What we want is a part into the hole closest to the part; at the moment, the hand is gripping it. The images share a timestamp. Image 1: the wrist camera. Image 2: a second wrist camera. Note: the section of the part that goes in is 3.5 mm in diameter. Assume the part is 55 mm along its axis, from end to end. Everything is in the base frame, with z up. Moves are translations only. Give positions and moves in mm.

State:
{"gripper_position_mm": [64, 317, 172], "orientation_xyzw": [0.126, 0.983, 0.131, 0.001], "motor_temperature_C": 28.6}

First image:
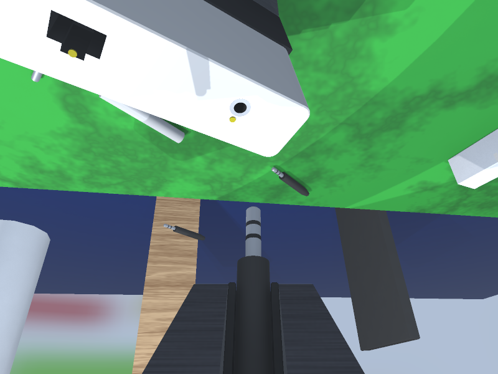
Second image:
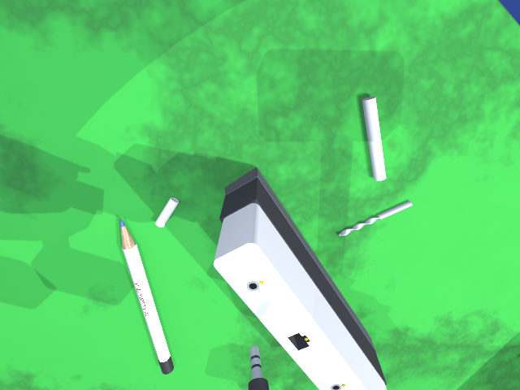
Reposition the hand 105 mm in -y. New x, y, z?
[64, 212, 172]
